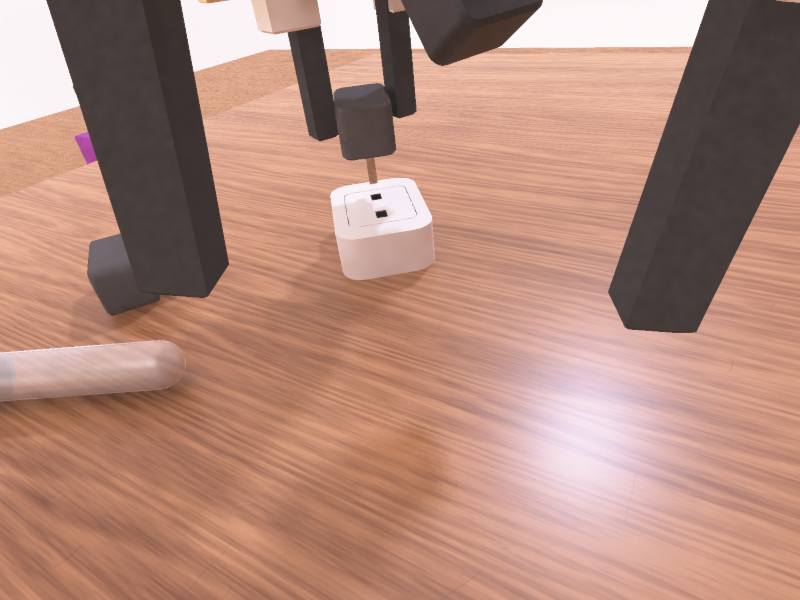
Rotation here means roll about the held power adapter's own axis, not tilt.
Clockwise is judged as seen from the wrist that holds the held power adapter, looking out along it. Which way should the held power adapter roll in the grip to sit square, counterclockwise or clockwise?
Counterclockwise
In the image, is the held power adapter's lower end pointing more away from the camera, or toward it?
Away
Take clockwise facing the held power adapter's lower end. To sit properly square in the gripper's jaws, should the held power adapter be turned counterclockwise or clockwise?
Clockwise
